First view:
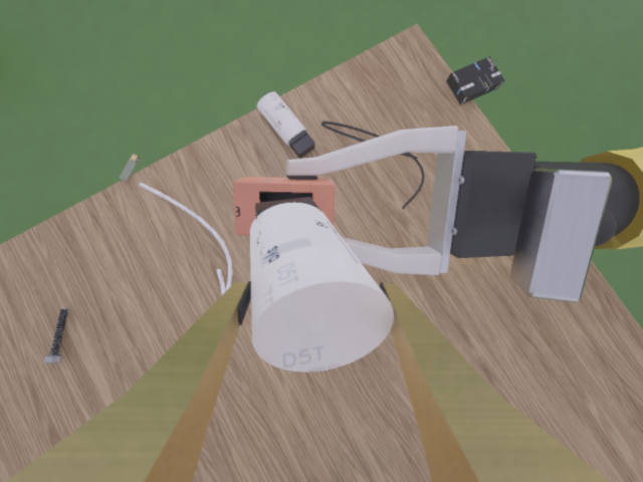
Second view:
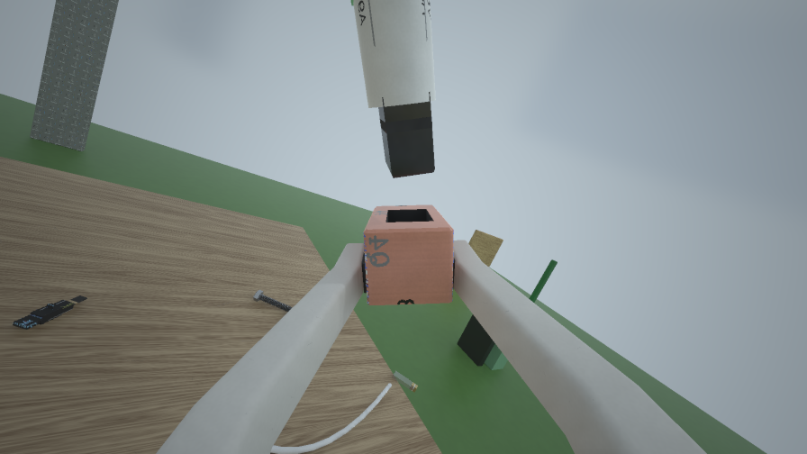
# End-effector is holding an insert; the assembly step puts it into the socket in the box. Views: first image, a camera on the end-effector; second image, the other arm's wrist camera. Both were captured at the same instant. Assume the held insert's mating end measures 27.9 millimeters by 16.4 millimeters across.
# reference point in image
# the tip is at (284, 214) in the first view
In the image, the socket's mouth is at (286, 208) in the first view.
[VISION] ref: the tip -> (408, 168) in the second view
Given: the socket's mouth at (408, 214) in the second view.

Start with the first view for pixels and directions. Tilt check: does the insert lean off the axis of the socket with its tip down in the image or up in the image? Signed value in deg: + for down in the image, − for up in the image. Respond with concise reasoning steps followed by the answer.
Tip at (284, 214)
50 mm back along its center line: (298, 252)
If it were straight, that would be at (271, 241)
The difference has a component of 12.3 px down in the image
At about 2.57 px/mm, that's 12.3 / 2.57 = 4.8 mm
Its tail end leans asin(4.8 / 50) = 6° that way, so its tip points up in the image
=> -6

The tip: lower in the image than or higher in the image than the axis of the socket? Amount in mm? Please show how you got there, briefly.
Tip at (284, 214), socket at (286, 208)
Gap along the axis ≈ 20.0 mm
Pushed straight in, it lands at (287, 208)
Its miss has a component of 0.3 px up in the image
Scale that way ≈ 1.73 px/mm
Offset = 0.3 / 1.73 = 0.2 mm
=> 0.2 mm higher

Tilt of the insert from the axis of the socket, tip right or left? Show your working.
Tip at (284, 214)
50 mm back along its center line: (298, 252)
If it were straight, that would be at (271, 241)
The difference has a component of 25.7 px right
At about 2.69 px/mm, that's 25.7 / 2.69 = 9.6 mm
Its tail end leans asin(9.6 / 50) = 11° that way, so its tip points left
=> left

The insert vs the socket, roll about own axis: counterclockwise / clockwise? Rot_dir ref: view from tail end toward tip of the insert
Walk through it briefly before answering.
Across its tip, its midline runs from (258, 218) to (309, 211)
Matched to the socket, that would run from (258, 215) to (310, 214)
So it's rolled about 6° counterclockwise
=> counterclockwise

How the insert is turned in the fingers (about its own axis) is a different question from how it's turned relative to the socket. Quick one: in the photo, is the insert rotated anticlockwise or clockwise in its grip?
It's rotated anticlockwise in its grip.

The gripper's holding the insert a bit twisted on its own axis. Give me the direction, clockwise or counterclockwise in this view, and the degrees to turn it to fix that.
Clockwise, 5°
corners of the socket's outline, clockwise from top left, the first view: (259, 191), (313, 192), (312, 224), (260, 223)
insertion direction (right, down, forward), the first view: [-0.01, -0.27, 0.96]
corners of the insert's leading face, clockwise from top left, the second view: (386, 164), (420, 160), (433, 172), (393, 178)
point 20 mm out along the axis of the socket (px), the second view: (407, 168)
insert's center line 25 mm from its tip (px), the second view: (401, 103)
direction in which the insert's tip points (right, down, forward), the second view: [0.11, 0.91, 0.40]
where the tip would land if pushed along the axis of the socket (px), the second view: (408, 215)
